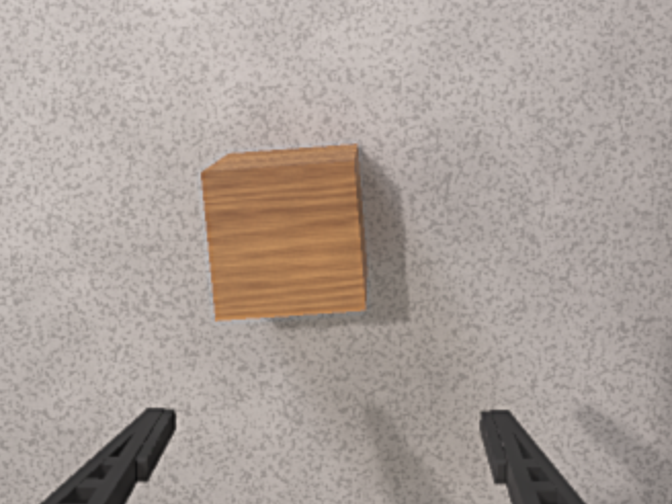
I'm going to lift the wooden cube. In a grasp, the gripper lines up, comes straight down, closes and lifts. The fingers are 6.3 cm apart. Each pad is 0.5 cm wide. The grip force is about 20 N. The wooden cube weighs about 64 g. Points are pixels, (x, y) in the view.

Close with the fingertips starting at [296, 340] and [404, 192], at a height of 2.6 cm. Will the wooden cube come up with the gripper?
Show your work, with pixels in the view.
Way in: clear.
The fingers overlap it by 2.1 cm from their tips.
They meet a corner or a slope.
That's too steep for friction to hold.
Answer: No.
